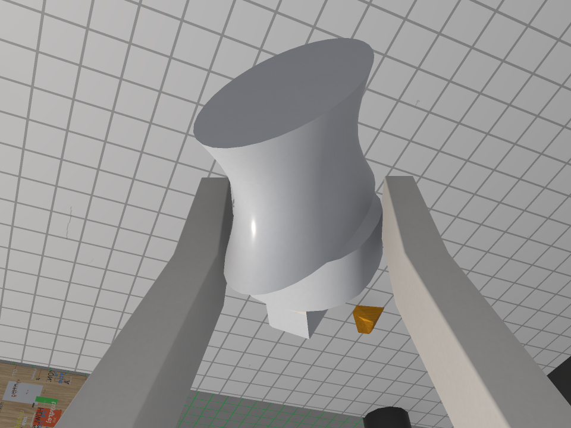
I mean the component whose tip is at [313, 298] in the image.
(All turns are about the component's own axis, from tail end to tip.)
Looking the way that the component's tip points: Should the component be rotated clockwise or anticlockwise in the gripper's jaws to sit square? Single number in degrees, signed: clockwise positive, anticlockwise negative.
-27
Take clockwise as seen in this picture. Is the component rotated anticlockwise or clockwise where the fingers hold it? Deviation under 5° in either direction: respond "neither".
clockwise
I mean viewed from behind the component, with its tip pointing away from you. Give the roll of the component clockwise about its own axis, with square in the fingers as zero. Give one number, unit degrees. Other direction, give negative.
27
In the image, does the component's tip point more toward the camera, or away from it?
away
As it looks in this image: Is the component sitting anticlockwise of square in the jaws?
no
